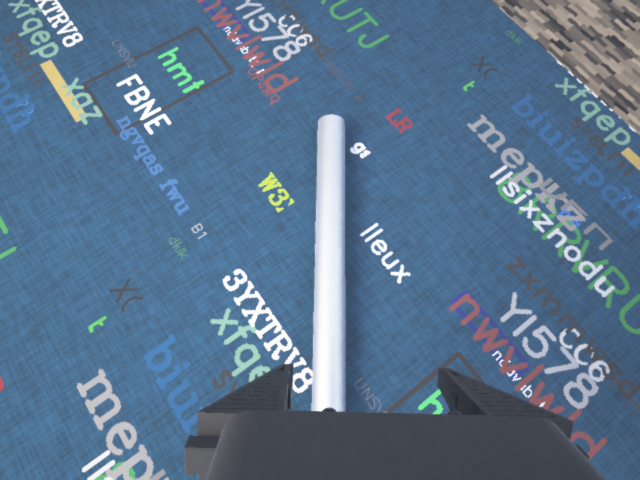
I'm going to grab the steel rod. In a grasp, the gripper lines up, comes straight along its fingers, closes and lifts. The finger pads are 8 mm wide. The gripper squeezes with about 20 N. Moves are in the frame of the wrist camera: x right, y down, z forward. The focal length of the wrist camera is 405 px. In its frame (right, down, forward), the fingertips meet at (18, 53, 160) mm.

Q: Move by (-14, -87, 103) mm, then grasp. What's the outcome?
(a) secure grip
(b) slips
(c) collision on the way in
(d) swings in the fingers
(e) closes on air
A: e
